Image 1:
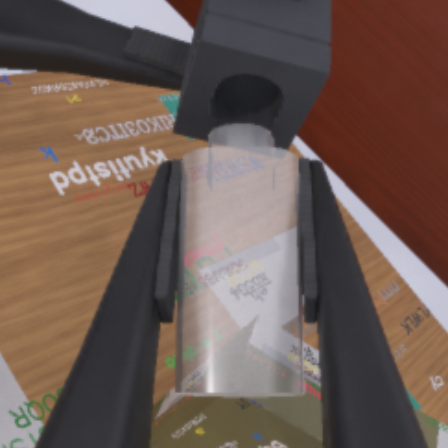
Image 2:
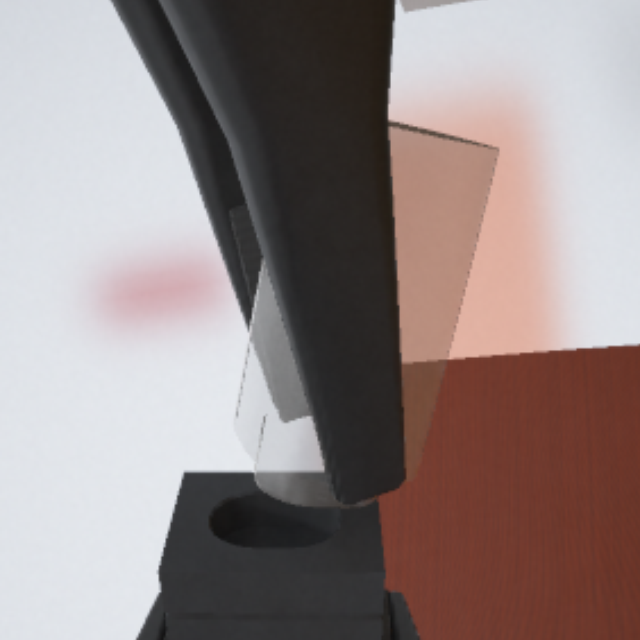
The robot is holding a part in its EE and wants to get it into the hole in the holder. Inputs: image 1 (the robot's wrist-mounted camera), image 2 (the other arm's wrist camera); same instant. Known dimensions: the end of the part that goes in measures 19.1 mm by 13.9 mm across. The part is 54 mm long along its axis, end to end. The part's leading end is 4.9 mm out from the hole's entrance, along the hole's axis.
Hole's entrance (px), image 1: (245, 105)
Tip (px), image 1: (241, 141)
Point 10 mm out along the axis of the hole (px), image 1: (241, 143)
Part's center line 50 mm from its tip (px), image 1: (240, 377)
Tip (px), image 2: (315, 487)
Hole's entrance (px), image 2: (275, 518)
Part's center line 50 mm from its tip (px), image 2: (389, 150)
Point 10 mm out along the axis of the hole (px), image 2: (273, 461)
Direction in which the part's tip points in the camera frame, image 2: [-0.20, 0.90, 0.38]
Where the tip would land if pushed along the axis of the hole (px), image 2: (315, 513)
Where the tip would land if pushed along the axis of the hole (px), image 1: (243, 123)

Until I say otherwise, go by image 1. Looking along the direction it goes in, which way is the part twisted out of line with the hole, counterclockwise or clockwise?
It's twisted 17° counterclockwise out of line.

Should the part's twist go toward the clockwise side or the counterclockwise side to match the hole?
clockwise

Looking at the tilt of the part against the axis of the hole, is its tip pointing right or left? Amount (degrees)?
Left, 6°

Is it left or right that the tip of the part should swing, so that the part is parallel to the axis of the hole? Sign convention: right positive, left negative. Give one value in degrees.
+6

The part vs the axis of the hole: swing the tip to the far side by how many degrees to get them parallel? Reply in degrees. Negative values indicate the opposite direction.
+13

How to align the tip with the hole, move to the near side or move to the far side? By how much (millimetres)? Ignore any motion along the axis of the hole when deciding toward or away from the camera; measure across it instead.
Near side, 6 mm

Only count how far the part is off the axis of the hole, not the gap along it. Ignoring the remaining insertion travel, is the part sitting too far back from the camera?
Yes.
